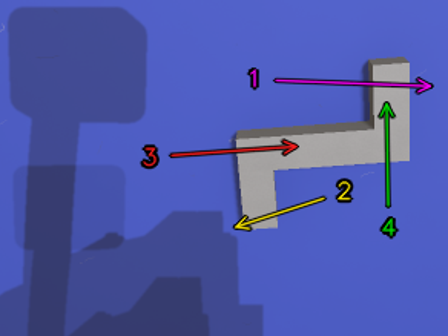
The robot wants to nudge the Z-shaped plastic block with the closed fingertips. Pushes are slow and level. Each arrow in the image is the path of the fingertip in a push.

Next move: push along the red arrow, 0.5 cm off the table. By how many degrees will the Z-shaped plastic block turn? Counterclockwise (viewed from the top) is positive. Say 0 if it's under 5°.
0
